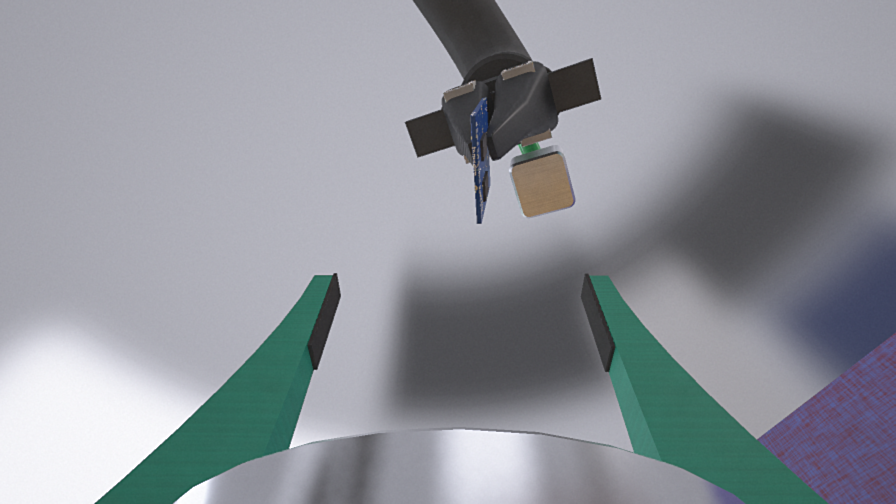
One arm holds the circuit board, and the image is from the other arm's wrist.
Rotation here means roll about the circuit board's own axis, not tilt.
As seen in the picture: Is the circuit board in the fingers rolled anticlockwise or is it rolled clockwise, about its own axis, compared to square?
Clockwise
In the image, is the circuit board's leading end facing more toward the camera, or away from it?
Toward
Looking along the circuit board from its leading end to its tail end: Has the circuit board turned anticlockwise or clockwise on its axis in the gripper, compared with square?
Clockwise
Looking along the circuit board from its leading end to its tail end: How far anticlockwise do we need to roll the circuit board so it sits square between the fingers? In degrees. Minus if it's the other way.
+14
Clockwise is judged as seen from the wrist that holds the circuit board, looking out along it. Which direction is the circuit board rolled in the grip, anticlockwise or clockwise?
Anticlockwise
